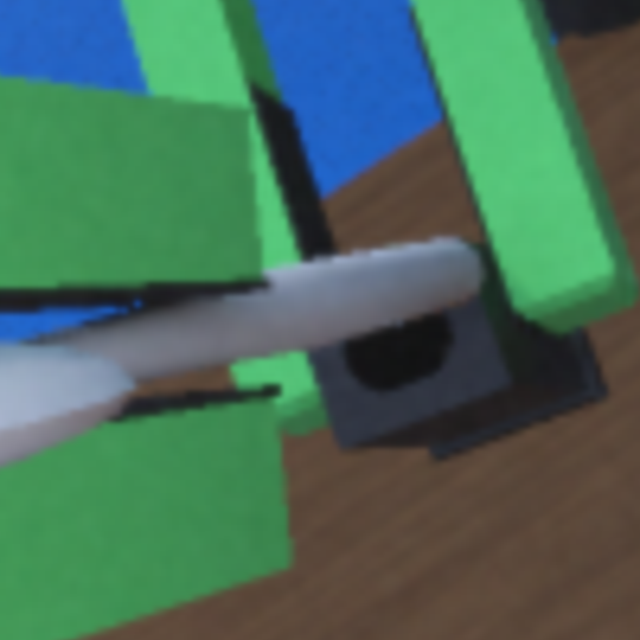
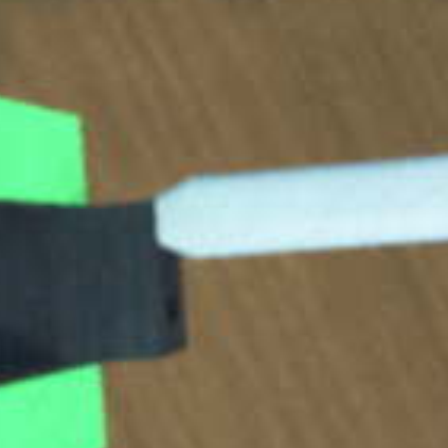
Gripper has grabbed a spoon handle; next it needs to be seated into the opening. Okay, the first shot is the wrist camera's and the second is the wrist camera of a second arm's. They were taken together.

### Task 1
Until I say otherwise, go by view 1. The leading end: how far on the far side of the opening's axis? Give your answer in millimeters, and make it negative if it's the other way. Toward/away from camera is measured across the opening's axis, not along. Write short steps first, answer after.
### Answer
View 1: leading end at (444, 271), opening at (398, 345)
View 2: leading end at (158, 220), opening at (169, 278)
Let g be the gap along the axis, d the offset away from view 1's camera, and s the offset downward in view 1
s ≈ -7.5 mm
In view 1 it looks -3.5 mm out along the axis: 0.28 g + 0.96 d + 0.06 s = -3.5
In view 2 it looks -0.7 mm out along the axis: 0.97 g - 0.12 d + 0.2 s = -0.7
Solving: g = 0.4 mm, d = -3.3 mm
=> -3.3

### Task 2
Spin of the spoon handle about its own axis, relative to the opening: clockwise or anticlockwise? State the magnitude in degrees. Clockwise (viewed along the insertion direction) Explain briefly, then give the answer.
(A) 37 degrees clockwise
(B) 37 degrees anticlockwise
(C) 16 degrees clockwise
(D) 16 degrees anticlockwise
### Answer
Across its leading end, its midline runs from (442, 252) to (446, 290)
Matched to the opening, that would run from (437, 253) to (451, 289)
So it's rolled about 16° clockwise
=> C

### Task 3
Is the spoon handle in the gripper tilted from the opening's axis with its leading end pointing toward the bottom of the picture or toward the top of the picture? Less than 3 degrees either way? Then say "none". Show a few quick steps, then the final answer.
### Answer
Leading end at (444, 271)
50 mm back along its center line: (282, 310)
If it were straight, that would be at (258, 226)
The difference has a component of 78.3 px toward the bottom of the picture
At about 14.21 px/mm, that's 78.3 / 14.21 = 5.5 mm
Its rear end leans asin(5.5 / 50) = 6° that way, so its leading end points toward the top of the picture
=> up

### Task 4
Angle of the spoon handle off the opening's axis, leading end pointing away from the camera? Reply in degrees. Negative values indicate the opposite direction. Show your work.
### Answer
Leading end at (444, 271)
50 mm back along its center line: (282, 310)
If it were straight, that would be at (258, 226)
The difference has a component of 36.1 px nearer to the camera
At about 13.32 px/mm, that's 36.1 / 13.32 = 2.7 mm
Its rear end leans asin(2.7 / 50) = 3° that way, so its leading end points further from the camera
=> 3
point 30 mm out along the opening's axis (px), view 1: (292, 333)
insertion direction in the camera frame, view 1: [0.32, 0.00, 0.95]
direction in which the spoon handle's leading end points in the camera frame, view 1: [0.29, -0.12, 0.95]
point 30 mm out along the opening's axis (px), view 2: (434, 257)
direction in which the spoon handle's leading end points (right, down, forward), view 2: [-0.98, 0.06, 0.18]
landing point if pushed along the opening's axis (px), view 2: (155, 220)
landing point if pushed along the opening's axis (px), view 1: (445, 271)

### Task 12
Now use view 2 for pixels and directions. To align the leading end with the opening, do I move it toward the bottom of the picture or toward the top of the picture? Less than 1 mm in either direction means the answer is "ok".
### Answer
down

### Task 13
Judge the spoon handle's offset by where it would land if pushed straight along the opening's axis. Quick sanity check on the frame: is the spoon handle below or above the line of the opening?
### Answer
Above

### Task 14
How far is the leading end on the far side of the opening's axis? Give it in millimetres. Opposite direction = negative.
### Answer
-4.5

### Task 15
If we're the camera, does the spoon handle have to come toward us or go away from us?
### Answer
away from us
